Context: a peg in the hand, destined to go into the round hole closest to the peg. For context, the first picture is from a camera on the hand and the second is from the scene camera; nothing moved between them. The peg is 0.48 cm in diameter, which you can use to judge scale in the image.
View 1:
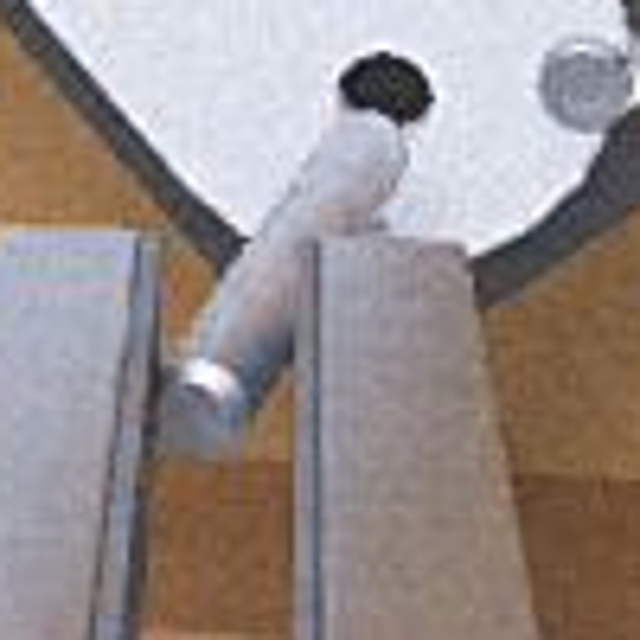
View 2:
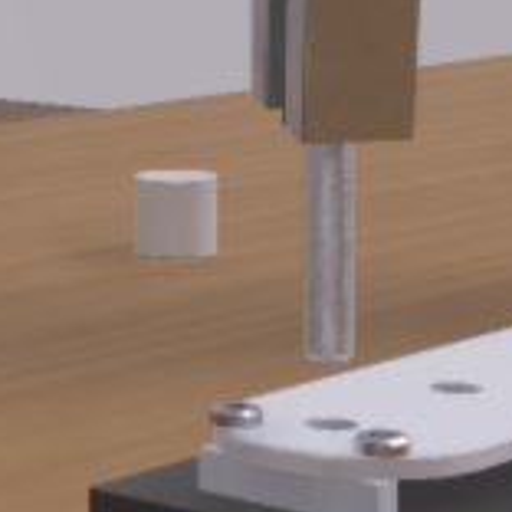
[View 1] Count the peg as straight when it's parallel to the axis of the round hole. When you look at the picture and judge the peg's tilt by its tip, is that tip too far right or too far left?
The tip is too far right.
